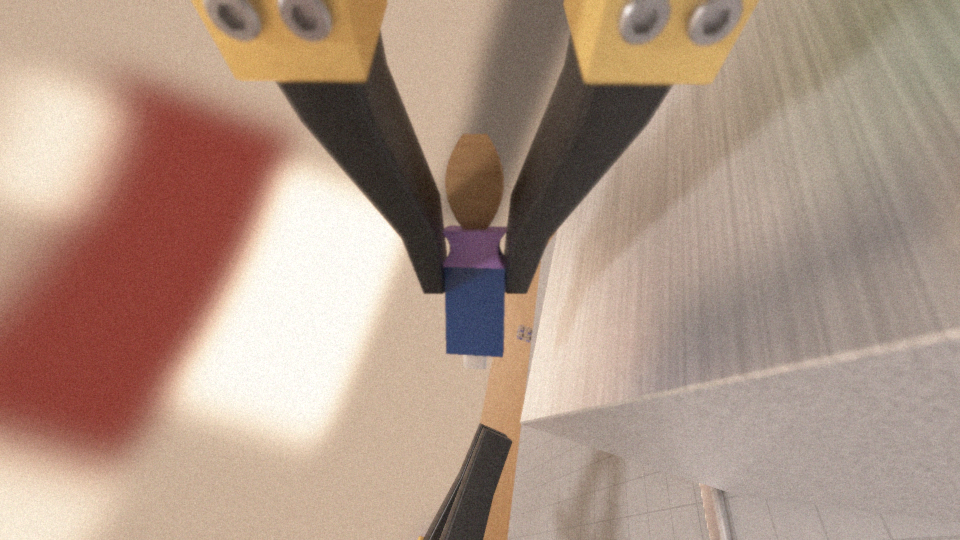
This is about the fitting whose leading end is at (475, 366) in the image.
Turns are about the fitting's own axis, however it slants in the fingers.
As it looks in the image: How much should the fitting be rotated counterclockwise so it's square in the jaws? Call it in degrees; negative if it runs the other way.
+8
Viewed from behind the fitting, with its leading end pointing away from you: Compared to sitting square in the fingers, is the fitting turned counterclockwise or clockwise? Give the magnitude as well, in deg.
clockwise, 8 deg
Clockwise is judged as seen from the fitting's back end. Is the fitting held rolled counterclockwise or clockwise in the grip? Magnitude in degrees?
clockwise, 8 deg
